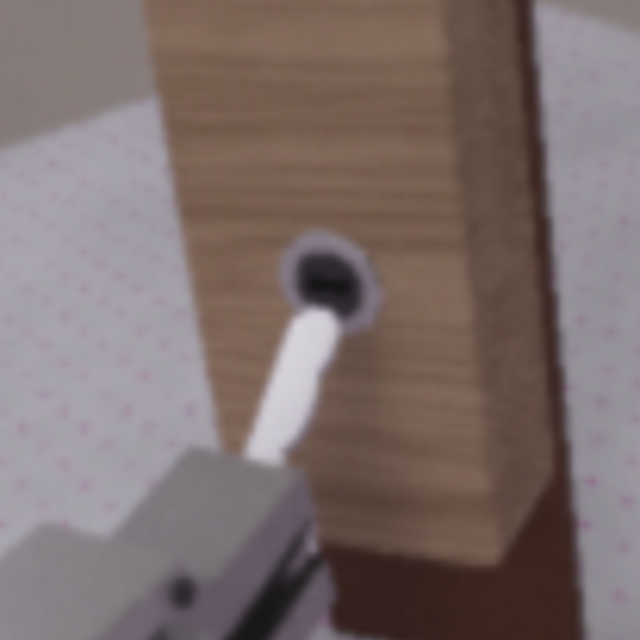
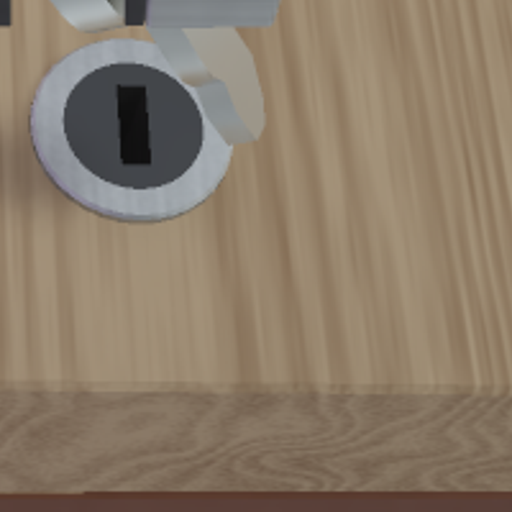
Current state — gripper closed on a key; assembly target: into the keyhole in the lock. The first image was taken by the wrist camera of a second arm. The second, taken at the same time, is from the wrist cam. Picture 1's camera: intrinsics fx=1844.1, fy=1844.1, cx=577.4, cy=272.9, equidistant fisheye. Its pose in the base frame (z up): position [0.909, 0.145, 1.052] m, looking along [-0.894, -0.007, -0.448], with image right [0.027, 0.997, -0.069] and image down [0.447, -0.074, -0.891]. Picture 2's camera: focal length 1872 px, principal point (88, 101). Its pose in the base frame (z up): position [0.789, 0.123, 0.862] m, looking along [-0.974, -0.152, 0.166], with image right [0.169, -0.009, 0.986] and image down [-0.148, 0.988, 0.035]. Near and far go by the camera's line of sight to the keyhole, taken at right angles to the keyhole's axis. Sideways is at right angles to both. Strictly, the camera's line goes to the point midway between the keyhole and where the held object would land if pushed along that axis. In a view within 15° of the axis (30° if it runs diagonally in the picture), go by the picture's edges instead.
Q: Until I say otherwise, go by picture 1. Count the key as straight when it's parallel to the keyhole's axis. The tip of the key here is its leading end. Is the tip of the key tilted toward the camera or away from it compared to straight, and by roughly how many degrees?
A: Toward the camera, 23°

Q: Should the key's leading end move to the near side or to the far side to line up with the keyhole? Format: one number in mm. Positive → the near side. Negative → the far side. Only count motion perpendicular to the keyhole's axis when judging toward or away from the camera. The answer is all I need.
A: -11.5

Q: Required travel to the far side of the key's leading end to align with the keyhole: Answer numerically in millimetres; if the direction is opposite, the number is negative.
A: 11.5

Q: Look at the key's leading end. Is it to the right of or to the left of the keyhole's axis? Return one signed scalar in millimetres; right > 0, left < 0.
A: 2.8

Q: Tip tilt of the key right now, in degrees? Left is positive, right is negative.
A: +21°

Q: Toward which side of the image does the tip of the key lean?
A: Left
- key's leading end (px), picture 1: (323, 313)
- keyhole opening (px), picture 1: (328, 285)
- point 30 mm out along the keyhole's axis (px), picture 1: (256, 362)
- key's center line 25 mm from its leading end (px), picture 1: (279, 439)
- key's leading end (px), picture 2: (250, 114)
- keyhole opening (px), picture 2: (133, 124)
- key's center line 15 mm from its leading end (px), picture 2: (197, 39)
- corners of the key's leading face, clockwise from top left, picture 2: (235, 104), (263, 99), (265, 124), (236, 130)
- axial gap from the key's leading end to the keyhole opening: 21.4 mm
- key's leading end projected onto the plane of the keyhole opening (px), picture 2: (200, 213)
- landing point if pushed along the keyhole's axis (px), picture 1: (373, 259)

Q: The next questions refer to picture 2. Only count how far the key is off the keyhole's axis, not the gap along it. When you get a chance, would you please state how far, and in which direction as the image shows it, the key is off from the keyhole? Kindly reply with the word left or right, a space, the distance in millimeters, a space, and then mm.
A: right 10.0 mm

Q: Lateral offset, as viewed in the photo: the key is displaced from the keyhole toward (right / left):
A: Right

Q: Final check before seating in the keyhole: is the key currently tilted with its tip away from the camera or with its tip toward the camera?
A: It is tilted with its tip 14° away from the camera.
